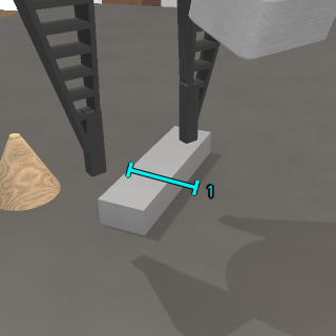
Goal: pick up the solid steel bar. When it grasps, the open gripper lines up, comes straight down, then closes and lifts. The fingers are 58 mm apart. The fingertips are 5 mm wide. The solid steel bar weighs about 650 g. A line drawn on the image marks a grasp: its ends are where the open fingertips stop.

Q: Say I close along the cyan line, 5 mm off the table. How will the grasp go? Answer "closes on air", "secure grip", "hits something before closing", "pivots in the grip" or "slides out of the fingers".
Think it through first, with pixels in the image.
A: Open fingertips: (129, 169) and (195, 187)
Way in: clear.
The fingers overlap it by 15 mm from their tips.
Width at the pads: 33 mm
Once gripped, the pads press on it about 5° from head-on.
Weight: about 650 g
Center of mass: (161, 172), 0 mm horizontally from the middle of where it's gripped
The pads can hold that.
Answer: secure grip
